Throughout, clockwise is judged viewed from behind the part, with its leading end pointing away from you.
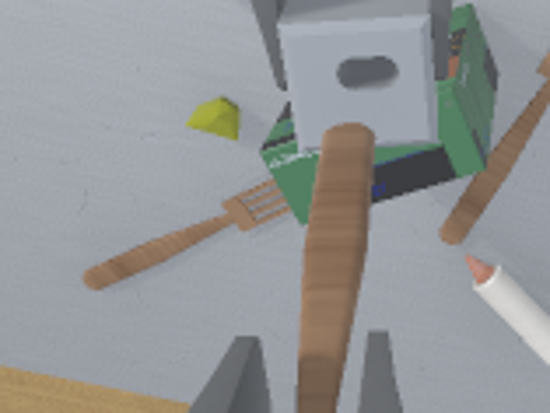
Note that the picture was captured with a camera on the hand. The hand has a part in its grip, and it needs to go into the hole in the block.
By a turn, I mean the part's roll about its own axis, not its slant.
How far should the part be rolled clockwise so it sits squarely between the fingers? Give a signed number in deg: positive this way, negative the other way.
0
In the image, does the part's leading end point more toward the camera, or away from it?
away
